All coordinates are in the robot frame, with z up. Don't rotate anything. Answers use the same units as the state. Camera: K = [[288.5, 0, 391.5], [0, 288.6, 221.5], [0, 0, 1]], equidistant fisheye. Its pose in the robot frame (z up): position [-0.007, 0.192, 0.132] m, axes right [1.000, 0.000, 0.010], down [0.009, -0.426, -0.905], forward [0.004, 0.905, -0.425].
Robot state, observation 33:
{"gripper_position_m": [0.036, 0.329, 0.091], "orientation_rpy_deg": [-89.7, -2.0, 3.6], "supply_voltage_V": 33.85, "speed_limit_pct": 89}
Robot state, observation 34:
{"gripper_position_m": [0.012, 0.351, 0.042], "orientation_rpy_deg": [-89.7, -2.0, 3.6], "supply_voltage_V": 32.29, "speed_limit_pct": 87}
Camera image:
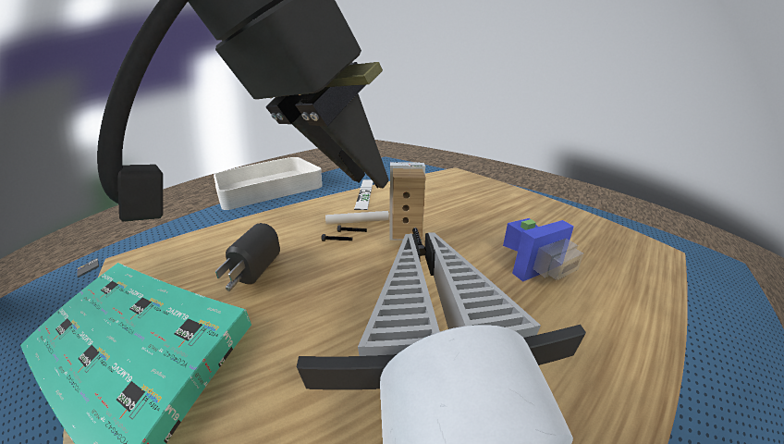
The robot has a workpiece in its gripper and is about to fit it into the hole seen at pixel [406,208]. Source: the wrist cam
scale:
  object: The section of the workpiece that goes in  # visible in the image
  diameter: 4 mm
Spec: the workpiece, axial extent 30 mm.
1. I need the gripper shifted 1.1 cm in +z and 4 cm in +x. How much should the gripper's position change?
[0.040, 0.000, 0.011]
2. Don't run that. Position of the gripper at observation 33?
[0.036, 0.329, 0.091]
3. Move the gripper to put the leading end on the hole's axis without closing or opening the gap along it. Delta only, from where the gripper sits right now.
[-0.005, 0.000, 0.003]
